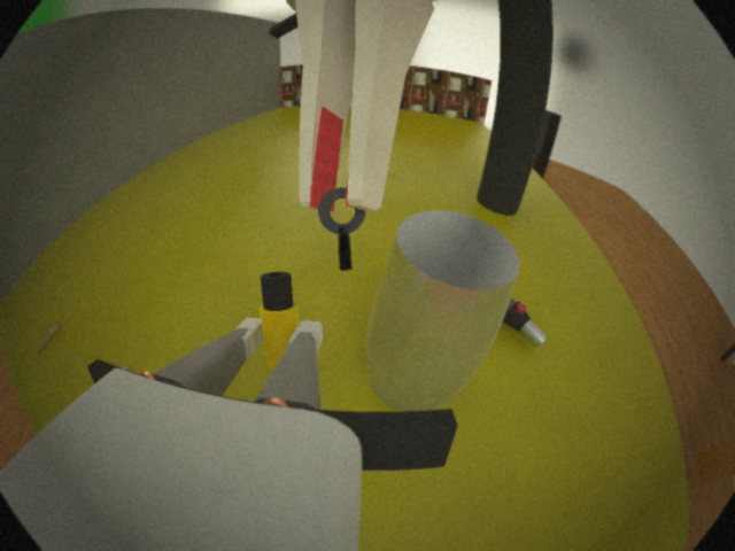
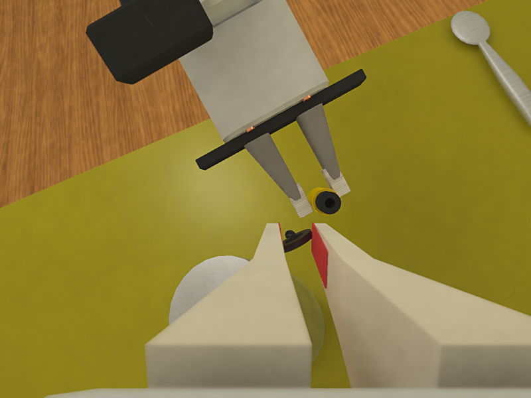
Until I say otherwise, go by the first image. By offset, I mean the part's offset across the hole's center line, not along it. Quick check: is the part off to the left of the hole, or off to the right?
It's off to the right.

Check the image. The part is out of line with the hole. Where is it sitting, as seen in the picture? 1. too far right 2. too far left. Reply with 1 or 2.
1

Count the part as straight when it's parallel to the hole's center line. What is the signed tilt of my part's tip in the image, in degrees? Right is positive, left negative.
3°

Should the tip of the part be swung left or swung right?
It should be swung left.

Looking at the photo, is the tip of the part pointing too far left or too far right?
It's pointing too far right.
